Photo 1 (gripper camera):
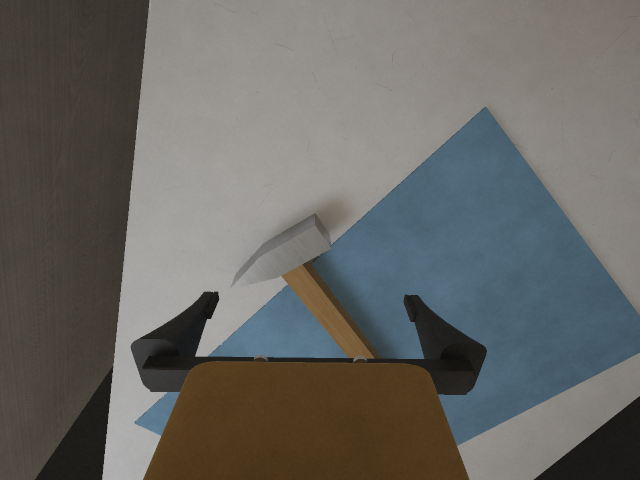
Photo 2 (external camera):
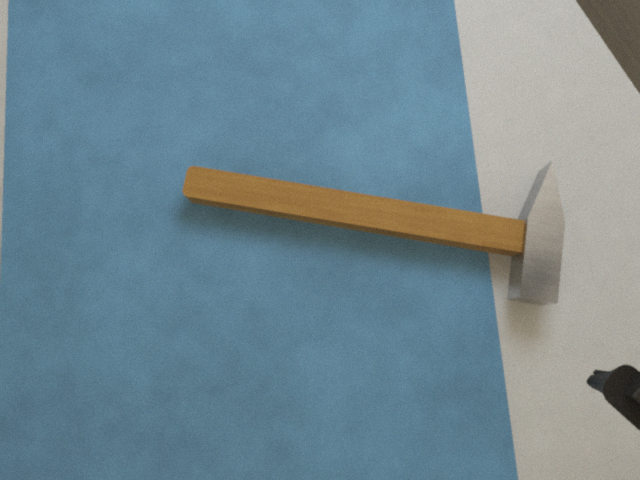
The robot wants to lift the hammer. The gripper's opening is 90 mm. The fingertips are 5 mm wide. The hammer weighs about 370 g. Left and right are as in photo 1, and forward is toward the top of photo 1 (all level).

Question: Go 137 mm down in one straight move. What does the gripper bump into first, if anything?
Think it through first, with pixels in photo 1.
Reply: Path of the gripper's tip: (311, 296) to (313, 197)
Height above the table: 119 mm to -19 mm
After 119 mm, a finger hits the table at (370, 208).
Answer: The table
